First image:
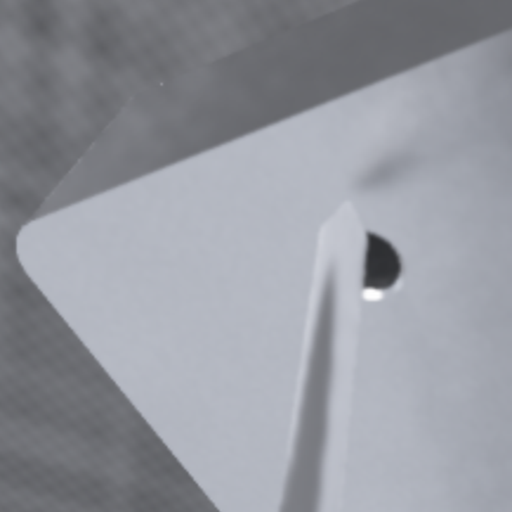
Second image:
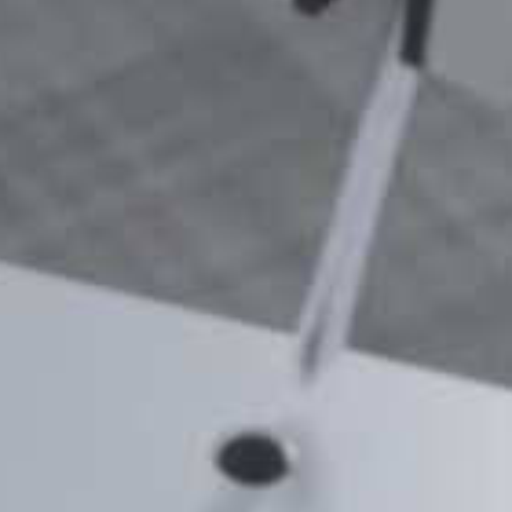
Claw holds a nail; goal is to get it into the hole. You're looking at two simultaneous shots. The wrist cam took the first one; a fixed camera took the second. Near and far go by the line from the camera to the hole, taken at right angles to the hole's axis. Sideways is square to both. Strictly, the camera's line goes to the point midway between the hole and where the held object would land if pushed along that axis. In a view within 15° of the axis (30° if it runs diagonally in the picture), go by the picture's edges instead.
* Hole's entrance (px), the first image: [368, 265]
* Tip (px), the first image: [348, 203]
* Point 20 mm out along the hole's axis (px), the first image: [309, 404]
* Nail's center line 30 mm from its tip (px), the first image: [317, 450]
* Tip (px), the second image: [303, 392]
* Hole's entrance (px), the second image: [253, 455]
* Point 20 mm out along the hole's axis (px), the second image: [279, 246]
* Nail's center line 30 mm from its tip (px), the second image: [386, 111]
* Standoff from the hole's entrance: 1.5 mm
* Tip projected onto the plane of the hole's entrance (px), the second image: [301, 408]
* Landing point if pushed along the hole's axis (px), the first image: [352, 194]
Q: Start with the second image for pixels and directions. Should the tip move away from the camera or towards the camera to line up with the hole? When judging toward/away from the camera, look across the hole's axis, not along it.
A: Towards
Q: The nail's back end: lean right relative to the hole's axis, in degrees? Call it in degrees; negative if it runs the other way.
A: 5.1
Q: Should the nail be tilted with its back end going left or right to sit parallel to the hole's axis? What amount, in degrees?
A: Left, 5.1 degrees
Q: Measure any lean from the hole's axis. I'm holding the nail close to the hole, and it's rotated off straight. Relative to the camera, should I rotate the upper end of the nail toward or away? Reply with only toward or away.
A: away
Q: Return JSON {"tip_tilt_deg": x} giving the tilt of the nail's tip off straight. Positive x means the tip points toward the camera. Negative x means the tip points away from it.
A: {"tip_tilt_deg": -7.1}
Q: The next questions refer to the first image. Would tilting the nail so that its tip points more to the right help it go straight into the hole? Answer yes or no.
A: yes
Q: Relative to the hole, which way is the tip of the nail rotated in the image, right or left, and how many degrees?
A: Left, 8.6 degrees
